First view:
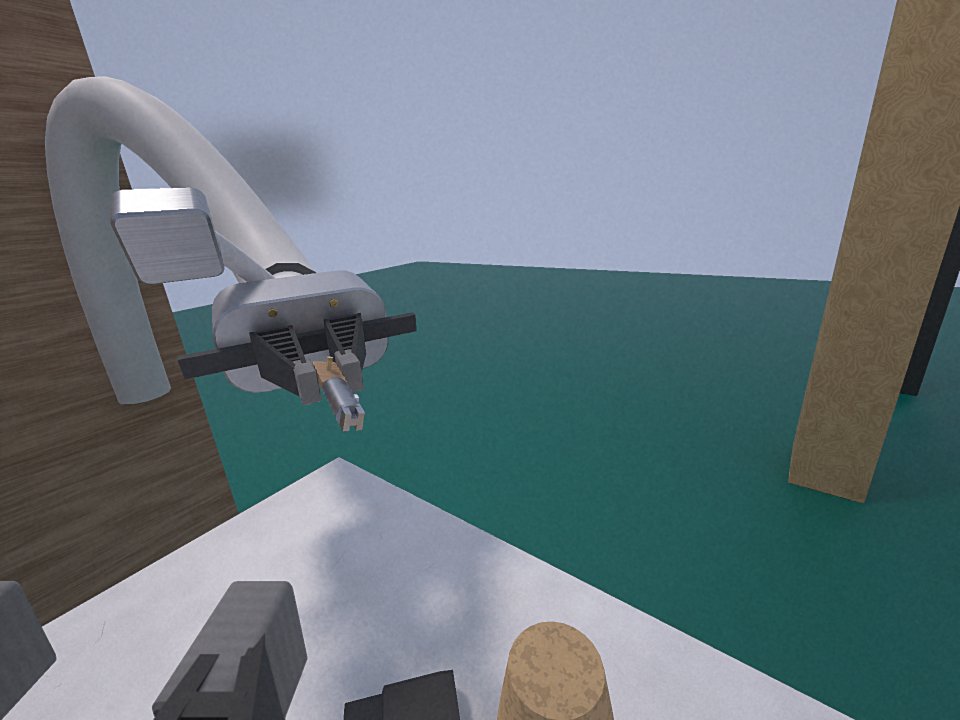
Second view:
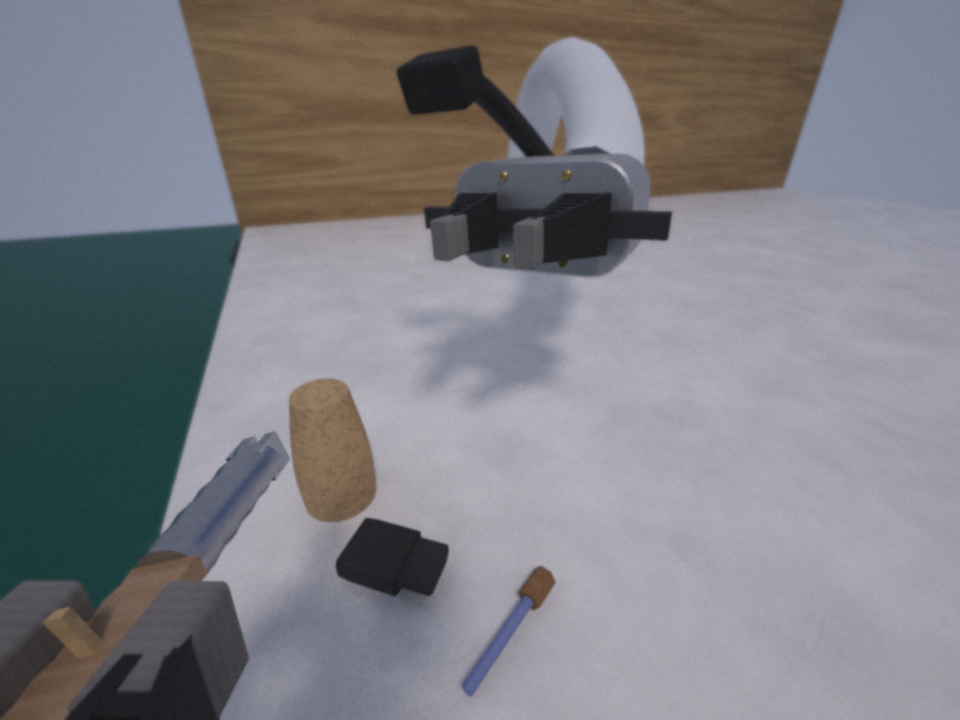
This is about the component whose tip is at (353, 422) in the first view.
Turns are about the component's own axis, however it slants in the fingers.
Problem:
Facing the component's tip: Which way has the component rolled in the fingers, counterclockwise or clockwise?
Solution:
clockwise

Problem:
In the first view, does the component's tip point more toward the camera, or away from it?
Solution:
toward

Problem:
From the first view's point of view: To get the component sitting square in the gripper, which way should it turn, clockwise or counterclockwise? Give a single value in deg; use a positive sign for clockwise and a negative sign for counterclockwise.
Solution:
-15

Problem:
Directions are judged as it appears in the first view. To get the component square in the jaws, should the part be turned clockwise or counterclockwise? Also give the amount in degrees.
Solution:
counterclockwise, 15 deg

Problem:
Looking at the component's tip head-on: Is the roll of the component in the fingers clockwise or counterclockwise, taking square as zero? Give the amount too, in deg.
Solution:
clockwise, 15 deg
